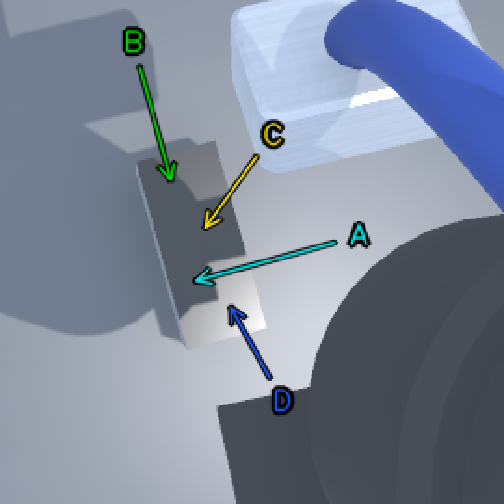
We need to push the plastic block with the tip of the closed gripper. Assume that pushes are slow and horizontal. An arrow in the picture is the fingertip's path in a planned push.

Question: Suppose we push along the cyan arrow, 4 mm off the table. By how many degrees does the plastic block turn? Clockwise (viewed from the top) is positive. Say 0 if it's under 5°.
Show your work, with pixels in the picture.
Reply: The push goes from (334, 242) to (196, 280).
In the picture, it goes mostly left.
The center of mass is at (197, 245).
The push's line passes below the center of mass.
Pushing left, below the center of mass, turns it clockwise.
Answer: 33
